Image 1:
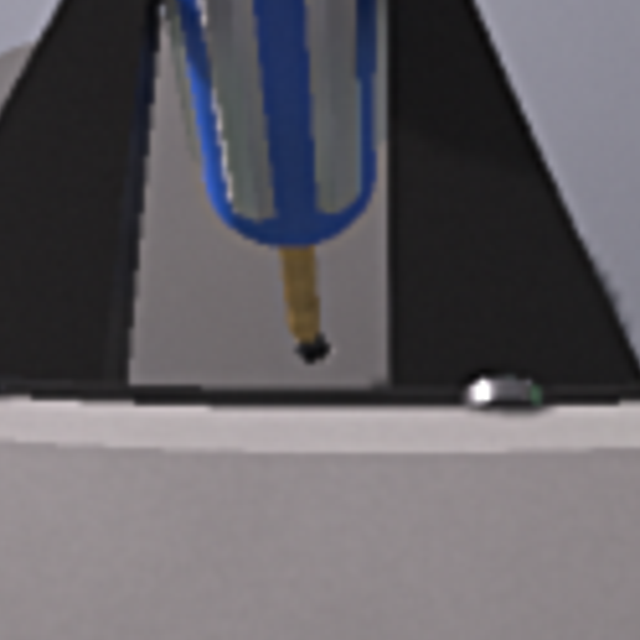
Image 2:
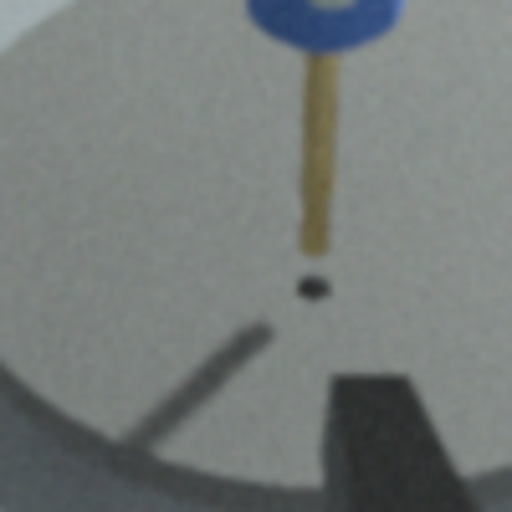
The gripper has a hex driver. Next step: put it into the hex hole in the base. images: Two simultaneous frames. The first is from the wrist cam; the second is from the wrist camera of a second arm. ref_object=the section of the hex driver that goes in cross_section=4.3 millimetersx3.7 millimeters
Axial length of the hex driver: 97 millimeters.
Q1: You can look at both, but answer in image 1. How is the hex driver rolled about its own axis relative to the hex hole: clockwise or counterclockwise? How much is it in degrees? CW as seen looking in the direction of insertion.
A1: Can't tell exactly from this view: somewhere between 34 deg clockwise and 4 deg counterclockwise. A closer look or another angle would help.
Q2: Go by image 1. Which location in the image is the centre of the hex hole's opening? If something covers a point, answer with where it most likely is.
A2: (314, 348)
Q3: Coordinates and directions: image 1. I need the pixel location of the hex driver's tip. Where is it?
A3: (304, 329)
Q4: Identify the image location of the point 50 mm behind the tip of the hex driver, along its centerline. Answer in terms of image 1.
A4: (286, 126)
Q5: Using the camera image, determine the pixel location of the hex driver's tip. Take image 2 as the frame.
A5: (314, 248)
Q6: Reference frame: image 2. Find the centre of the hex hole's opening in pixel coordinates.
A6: (313, 287)
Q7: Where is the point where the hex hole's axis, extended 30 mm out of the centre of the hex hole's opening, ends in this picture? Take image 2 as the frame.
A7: (319, 115)
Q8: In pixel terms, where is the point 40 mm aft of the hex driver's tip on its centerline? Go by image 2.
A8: (323, 5)
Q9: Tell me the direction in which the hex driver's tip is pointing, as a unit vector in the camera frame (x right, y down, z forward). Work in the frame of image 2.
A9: [0.05, 0.74, 0.68]
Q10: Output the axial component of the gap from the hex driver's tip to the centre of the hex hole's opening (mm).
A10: 6.1 mm
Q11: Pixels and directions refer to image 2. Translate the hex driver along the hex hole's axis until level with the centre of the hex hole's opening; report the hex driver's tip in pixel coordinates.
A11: (313, 281)
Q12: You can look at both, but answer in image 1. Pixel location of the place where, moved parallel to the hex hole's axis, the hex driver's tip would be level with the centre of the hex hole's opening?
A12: (306, 348)
